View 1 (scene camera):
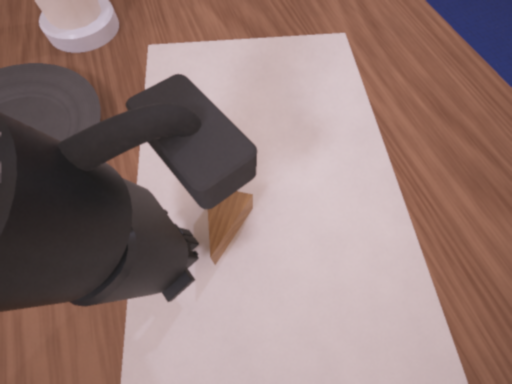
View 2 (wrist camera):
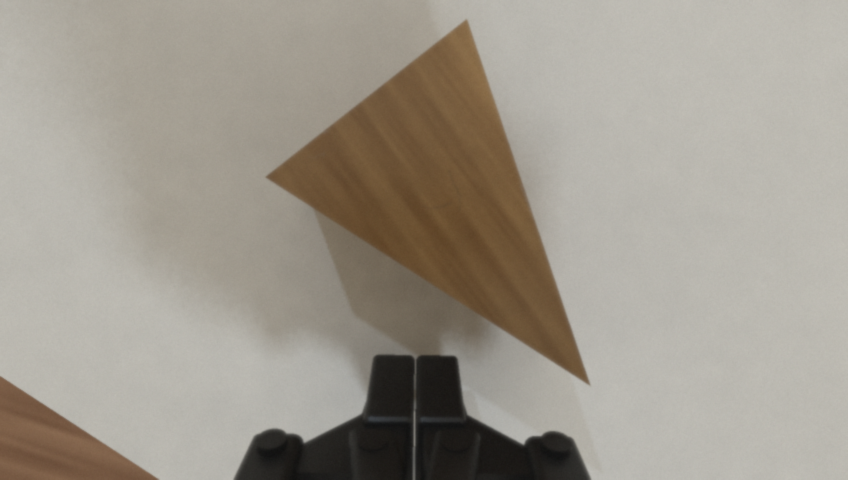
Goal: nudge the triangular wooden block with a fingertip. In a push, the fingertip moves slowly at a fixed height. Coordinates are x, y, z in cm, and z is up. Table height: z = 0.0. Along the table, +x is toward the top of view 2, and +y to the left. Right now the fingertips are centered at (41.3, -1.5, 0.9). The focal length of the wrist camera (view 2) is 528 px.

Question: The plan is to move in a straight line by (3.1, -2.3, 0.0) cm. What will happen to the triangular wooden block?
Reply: It slides, and turns counterclockwise by about 45° (seen from above).

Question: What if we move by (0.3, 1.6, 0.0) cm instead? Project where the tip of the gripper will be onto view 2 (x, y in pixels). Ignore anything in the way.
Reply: (334, 379)
